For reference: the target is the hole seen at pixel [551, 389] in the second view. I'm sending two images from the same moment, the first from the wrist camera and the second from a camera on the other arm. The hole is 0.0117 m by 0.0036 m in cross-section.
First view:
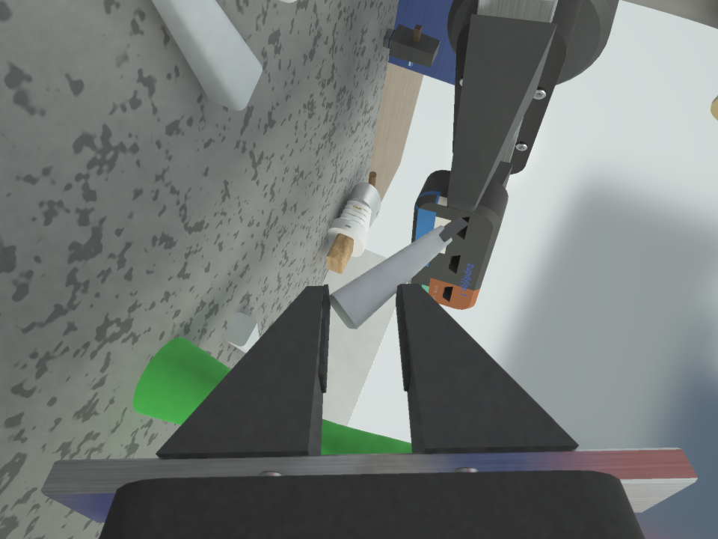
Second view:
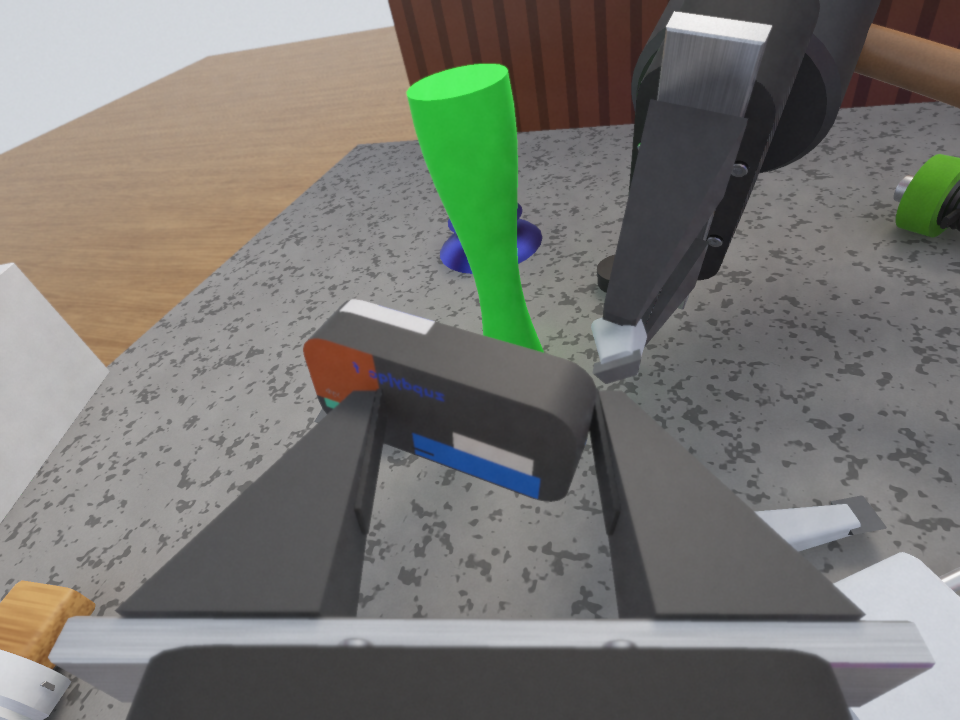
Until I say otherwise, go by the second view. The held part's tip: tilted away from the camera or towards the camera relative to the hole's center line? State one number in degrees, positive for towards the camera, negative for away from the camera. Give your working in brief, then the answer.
Tip at (619, 373)
30 mm back along its center line: (618, 343)
If it were straight, that would be at (646, 296)
The difference has a component of 44.2 px away from the camera
At about 2.94 px/mm, that's 44.2 / 2.94 = 15.0 mm
Its back end leans asin(15.0 / 30) = 30° that way, so its tip points towards the camera
Answer: 30
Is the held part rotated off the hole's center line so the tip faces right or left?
right
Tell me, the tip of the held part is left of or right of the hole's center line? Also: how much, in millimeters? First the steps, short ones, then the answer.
Tip at (619, 373), hole at (551, 389)
Gap along the axis ≈ 11.1 mm
Pushed straight in, it lands at (606, 408)
Its miss has a component of 58.3 px right
Scale that way ≈ 4.77 px/mm
Offset = 58.3 / 4.77 = 12.2 mm
Answer: right, 12.2 mm
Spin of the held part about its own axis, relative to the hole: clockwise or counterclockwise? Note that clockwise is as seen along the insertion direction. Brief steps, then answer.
Across its tip, its midline runs from (596, 380) to (641, 366)
Matched to the hole, that would run from (596, 368) to (642, 378)
So it's rolled about 31° clockwise
Answer: clockwise
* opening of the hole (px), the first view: (462, 227)
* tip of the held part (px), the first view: (457, 223)
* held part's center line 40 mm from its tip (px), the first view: (357, 300)
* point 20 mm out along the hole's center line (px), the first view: (446, 269)
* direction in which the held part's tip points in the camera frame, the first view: [0.78, -0.57, 0.25]
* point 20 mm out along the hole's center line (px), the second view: (577, 332)
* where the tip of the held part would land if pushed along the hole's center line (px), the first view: (466, 200)
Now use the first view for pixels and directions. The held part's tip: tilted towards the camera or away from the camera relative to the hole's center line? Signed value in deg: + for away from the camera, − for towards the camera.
-11
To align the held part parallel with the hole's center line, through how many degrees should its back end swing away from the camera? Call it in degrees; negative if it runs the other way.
-11
